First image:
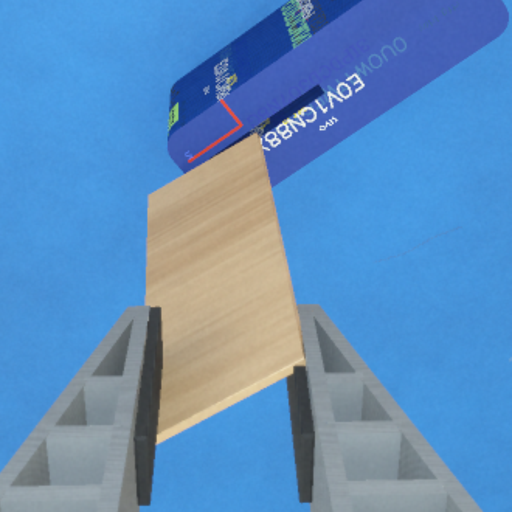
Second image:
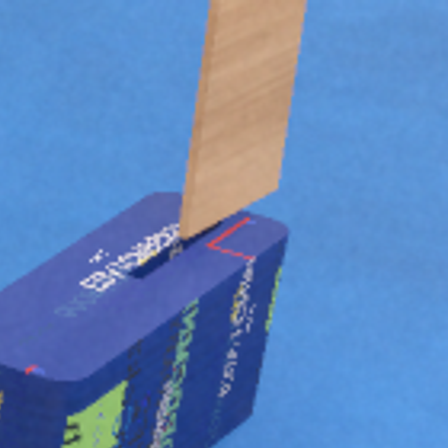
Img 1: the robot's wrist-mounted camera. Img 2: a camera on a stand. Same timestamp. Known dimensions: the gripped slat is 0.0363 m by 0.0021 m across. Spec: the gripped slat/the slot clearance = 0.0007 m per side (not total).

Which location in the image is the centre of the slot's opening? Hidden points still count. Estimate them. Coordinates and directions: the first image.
(266, 126)

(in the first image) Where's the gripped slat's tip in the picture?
(203, 166)

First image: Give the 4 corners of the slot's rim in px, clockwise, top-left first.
(208, 158), (318, 83), (325, 93), (216, 167)

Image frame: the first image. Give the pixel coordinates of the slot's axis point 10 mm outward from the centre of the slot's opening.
(268, 141)

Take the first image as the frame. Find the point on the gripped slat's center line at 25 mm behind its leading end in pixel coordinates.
(207, 211)

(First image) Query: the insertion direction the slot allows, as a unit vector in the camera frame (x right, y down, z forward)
[-0.06, -0.42, 0.90]

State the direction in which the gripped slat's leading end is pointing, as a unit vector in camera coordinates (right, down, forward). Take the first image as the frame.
[-0.08, -0.46, 0.89]

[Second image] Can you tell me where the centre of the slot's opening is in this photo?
(176, 248)

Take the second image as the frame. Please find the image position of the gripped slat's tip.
(228, 213)

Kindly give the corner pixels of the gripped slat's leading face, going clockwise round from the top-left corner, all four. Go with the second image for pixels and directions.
(177, 237), (268, 187), (277, 189), (186, 239)

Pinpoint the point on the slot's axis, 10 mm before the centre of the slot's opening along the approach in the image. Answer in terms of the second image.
(185, 200)

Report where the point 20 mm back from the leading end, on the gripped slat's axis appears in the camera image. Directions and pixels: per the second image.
(242, 117)

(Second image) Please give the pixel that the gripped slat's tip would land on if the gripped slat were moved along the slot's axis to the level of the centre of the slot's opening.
(227, 218)

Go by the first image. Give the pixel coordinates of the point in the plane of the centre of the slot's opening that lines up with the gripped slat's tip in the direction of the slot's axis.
(203, 164)

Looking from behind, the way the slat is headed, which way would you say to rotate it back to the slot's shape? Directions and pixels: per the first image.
Counterclockwise.

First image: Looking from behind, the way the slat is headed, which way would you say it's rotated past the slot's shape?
Clockwise.

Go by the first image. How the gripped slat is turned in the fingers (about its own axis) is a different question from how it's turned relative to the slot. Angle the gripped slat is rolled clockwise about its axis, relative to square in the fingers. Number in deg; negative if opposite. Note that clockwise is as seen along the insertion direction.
-31

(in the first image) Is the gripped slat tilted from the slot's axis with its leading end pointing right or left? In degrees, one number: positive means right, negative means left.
-1

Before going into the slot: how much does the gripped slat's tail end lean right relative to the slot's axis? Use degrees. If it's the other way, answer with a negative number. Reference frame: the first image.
1

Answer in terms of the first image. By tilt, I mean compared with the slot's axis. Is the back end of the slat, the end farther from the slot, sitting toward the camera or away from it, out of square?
Away from it

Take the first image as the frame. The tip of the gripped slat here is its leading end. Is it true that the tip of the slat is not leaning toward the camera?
No

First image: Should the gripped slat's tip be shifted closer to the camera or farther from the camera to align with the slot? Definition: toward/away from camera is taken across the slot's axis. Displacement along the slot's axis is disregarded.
Closer

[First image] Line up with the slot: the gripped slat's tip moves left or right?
Right

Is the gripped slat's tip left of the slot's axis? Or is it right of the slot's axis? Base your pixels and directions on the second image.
Right

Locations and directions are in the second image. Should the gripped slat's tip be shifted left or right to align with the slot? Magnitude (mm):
8.8 mm left
